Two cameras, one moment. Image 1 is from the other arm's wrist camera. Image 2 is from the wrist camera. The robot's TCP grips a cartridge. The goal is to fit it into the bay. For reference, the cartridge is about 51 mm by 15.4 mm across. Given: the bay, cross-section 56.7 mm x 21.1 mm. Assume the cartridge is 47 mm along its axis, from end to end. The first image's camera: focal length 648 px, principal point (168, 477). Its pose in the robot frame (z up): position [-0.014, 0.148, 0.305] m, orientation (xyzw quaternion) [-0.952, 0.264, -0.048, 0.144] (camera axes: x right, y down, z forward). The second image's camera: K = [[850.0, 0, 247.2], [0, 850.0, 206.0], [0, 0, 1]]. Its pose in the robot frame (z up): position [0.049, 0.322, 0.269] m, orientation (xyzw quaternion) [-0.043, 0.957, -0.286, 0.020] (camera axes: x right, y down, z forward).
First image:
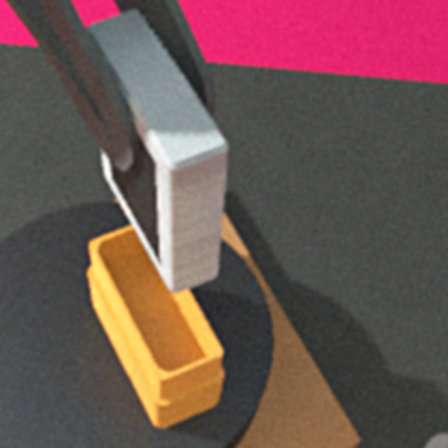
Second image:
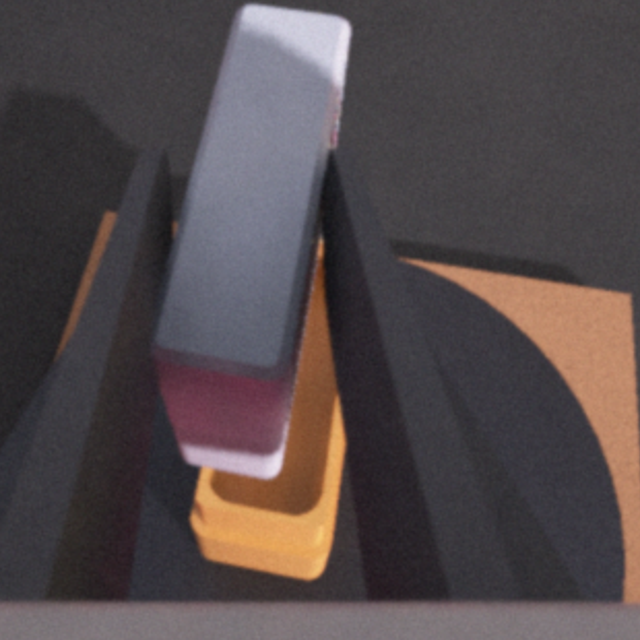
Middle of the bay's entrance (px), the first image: (154, 296)
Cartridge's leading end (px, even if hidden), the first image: (159, 224)
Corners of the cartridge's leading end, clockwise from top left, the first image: (107, 175), (146, 161), (215, 276), (174, 293)
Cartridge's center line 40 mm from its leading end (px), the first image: (154, 108)
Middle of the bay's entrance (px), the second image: (286, 363)
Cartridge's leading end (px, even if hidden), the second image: (259, 318)
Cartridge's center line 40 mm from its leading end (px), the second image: (259, 194)
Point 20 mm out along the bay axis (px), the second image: (289, 318)
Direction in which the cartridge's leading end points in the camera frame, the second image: [0.01, 0.50, 0.86]
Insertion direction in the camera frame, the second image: [0.01, 0.55, 0.84]
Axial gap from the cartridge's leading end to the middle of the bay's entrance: 28.8 mm
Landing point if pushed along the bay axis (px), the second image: (260, 383)
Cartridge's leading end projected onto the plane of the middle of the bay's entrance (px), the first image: (159, 280)

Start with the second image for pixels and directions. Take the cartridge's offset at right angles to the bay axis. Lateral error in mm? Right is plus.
-5.1 mm

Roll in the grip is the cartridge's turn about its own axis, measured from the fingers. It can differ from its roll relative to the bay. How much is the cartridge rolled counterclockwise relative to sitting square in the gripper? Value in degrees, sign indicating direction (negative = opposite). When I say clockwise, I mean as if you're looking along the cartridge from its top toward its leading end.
-11.3

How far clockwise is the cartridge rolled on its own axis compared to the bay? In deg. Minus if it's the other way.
0.4

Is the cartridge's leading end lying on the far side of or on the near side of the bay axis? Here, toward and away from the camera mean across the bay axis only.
Near side

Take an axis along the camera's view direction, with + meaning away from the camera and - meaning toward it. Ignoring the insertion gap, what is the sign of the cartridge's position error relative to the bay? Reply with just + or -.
-

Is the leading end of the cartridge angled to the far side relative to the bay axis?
Yes

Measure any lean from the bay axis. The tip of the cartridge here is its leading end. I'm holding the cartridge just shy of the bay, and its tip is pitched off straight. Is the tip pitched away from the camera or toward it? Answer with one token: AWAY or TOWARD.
AWAY
